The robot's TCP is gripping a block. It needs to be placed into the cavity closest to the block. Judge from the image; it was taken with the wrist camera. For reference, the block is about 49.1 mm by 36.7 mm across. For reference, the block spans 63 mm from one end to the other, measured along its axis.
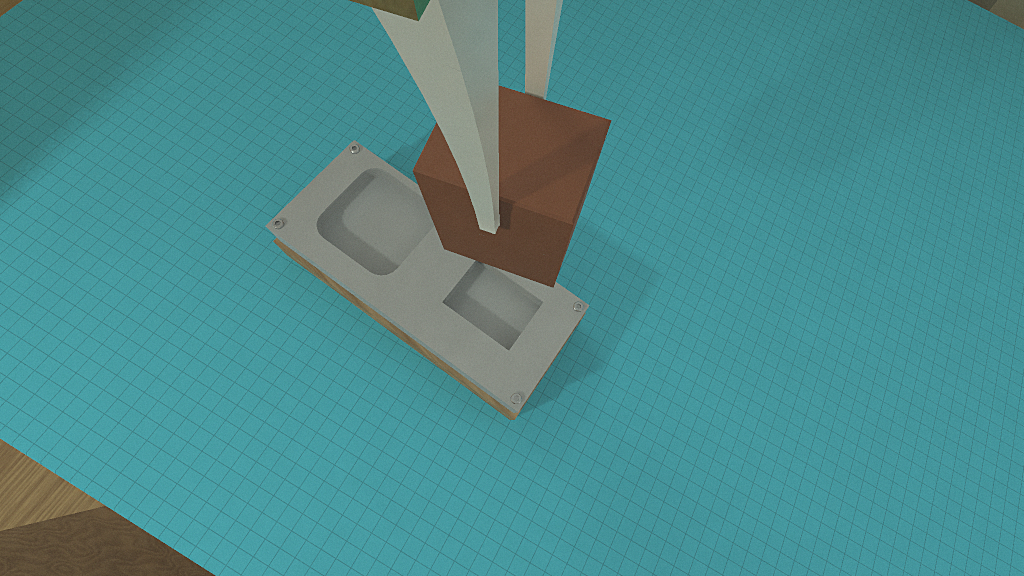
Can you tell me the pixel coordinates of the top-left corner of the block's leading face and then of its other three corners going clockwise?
(477, 180), (578, 214), (552, 286), (446, 248)

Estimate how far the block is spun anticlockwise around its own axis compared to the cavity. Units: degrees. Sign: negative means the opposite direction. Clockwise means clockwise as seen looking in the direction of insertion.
14.6

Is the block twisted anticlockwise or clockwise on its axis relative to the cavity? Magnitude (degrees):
anticlockwise, 14.6°

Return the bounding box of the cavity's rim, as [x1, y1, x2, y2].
[442, 256, 543, 350]

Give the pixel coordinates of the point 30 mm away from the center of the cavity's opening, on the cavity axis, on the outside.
(497, 288)

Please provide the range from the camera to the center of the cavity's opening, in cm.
27.2 cm

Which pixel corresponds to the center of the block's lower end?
(513, 231)

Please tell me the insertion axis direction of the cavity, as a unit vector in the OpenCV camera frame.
[-0.12, 0.29, 0.95]

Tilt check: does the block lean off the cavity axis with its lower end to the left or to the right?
right

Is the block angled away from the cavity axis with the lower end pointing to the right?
yes

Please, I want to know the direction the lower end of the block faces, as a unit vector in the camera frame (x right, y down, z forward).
[0.00, 0.28, 0.96]

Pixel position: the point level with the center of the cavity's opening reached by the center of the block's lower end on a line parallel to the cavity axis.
(495, 290)

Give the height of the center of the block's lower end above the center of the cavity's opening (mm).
89.2 mm

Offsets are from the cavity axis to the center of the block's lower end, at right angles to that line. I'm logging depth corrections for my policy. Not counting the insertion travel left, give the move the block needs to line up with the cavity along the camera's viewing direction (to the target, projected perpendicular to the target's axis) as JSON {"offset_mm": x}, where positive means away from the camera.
{"offset_mm": -7.7}

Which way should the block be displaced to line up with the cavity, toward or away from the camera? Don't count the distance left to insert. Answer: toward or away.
toward

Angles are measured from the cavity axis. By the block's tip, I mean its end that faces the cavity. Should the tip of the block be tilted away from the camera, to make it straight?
No

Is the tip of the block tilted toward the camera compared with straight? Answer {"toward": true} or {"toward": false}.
{"toward": false}

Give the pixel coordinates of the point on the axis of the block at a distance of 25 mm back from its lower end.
(513, 204)

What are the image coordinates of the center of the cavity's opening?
(493, 302)
